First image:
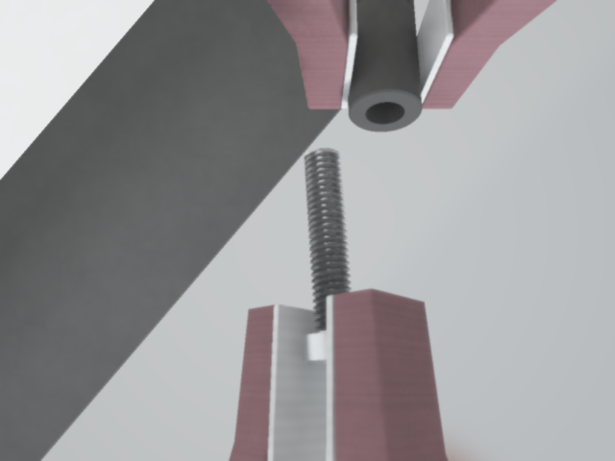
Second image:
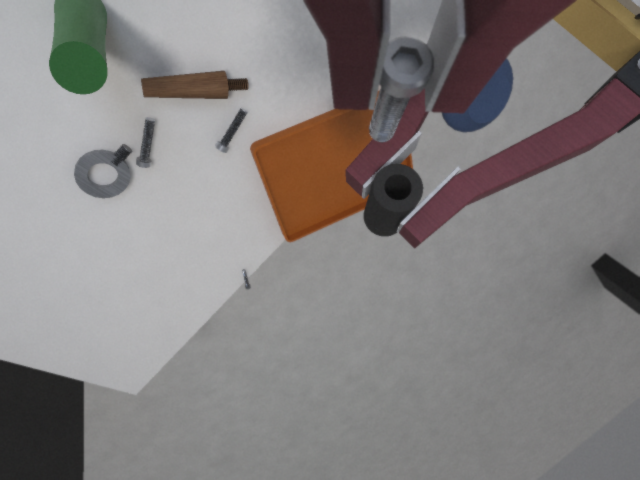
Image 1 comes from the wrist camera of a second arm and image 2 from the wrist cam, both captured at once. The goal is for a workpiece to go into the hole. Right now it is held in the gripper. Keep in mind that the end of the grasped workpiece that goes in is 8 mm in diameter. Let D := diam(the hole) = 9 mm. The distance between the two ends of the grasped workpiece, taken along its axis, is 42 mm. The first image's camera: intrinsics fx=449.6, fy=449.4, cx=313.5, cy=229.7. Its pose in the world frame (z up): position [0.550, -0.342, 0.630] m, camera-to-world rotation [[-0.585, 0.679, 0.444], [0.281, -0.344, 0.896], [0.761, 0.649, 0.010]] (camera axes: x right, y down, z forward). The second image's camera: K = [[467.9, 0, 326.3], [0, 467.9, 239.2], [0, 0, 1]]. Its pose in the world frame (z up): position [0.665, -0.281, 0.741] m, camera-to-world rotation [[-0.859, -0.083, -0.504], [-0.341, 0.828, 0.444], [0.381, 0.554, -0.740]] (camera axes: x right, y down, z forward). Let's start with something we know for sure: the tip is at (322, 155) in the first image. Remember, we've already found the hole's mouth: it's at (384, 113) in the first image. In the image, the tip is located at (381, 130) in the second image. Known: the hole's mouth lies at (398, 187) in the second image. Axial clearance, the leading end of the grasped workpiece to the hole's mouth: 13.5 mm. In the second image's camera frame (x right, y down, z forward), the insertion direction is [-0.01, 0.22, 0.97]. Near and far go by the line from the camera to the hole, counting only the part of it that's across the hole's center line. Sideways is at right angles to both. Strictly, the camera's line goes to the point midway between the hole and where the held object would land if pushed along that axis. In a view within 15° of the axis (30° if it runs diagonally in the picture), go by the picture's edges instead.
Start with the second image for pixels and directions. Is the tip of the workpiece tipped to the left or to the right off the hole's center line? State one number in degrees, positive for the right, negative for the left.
-2
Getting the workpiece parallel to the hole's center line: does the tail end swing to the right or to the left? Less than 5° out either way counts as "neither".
neither
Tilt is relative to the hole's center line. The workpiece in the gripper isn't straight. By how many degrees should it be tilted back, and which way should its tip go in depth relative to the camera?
5°, tip toward the camera
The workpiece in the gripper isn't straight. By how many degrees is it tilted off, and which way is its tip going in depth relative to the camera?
5°, tip away from the camera
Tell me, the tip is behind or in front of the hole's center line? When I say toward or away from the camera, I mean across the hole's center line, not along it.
Behind
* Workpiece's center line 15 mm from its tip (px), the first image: (327, 223)
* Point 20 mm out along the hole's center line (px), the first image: (388, 193)
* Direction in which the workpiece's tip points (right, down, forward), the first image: [-0.06, -0.96, 0.27]
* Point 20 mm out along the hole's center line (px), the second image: (409, 163)
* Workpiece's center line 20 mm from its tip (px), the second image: (391, 103)
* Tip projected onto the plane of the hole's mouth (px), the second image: (376, 148)
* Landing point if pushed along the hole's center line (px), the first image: (322, 100)
